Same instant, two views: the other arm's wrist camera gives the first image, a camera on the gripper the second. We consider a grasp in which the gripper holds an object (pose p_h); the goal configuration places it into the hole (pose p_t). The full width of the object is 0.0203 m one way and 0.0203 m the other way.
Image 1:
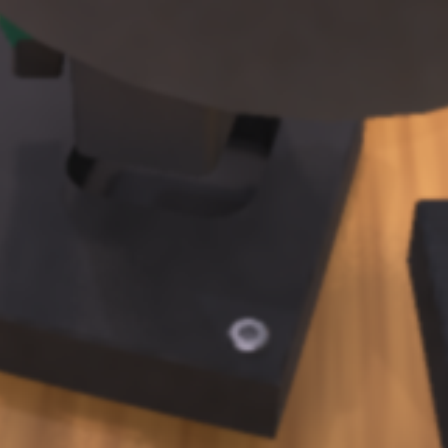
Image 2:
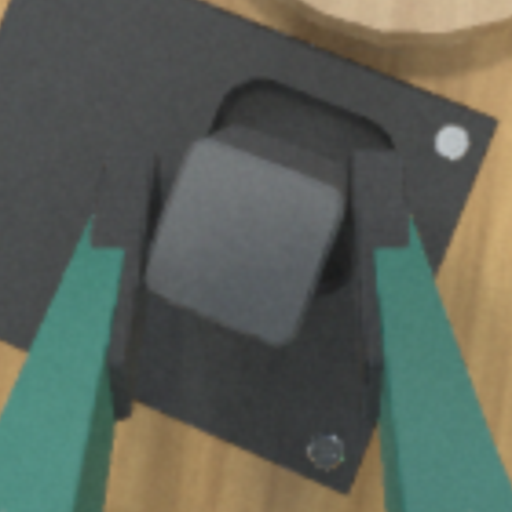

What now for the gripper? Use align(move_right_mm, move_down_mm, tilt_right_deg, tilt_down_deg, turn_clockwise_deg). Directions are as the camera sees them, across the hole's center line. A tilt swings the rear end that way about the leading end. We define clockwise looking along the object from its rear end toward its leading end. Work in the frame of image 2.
align(2.3, -2.6, 0, 0, 1)
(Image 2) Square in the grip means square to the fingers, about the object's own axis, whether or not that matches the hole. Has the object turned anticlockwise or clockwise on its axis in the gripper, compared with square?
Clockwise
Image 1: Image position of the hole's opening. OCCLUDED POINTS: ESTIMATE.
(175, 141)
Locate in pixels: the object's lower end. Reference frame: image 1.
(160, 123)
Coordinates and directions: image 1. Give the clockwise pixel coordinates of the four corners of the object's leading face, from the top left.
(118, 72), (240, 94), (207, 179), (76, 154)
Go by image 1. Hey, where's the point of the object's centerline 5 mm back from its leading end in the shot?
(160, 96)
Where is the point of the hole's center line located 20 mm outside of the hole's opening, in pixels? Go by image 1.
(174, 33)
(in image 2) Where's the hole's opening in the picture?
(287, 186)
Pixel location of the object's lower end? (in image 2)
(267, 209)
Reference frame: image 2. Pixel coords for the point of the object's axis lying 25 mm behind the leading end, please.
(243, 239)
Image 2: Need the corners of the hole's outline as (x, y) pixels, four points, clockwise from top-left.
(235, 64), (410, 135), (339, 311), (165, 236)
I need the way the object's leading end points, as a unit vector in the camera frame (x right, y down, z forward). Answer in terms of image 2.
[0.10, 0.04, 0.99]
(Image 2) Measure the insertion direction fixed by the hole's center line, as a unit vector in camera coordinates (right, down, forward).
[0.10, 0.04, 0.99]
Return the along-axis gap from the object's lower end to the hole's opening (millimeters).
5.9 mm
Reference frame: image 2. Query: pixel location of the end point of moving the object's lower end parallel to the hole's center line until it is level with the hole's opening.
(271, 203)
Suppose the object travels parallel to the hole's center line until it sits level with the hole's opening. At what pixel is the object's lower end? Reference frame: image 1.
(161, 154)
